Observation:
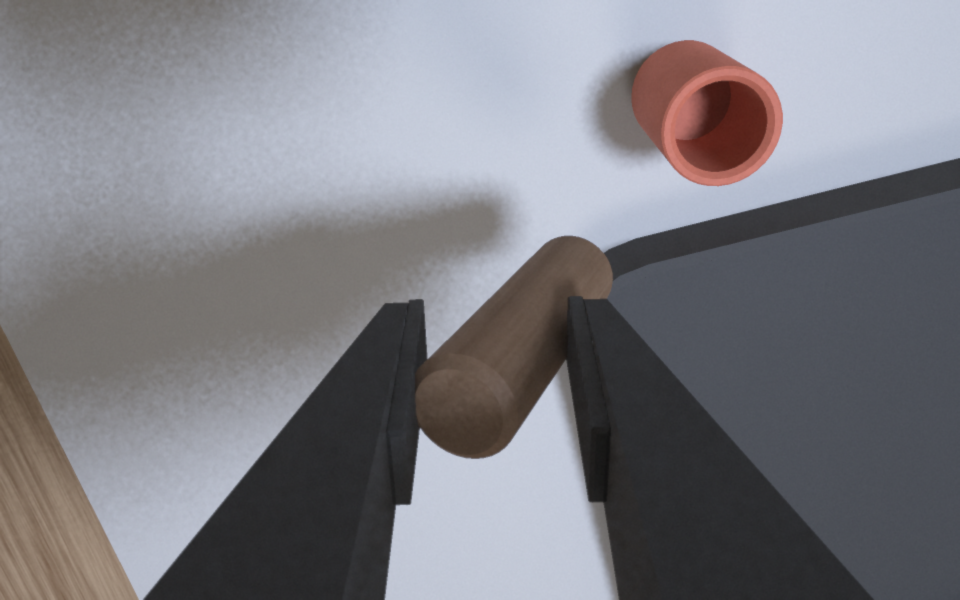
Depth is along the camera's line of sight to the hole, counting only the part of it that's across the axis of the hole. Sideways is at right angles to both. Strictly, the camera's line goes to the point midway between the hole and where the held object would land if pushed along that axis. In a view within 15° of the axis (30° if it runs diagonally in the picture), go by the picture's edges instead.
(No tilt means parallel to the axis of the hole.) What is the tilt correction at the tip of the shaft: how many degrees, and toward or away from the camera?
16° toward the camera
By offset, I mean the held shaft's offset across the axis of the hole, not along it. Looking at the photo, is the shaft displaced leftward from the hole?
Yes
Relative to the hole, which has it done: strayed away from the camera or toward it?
away
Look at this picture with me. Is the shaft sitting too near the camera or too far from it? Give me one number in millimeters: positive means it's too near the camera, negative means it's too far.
-3.6 mm
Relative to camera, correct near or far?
Near
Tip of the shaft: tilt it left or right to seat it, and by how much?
Left by 17°
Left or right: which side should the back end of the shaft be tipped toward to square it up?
Right
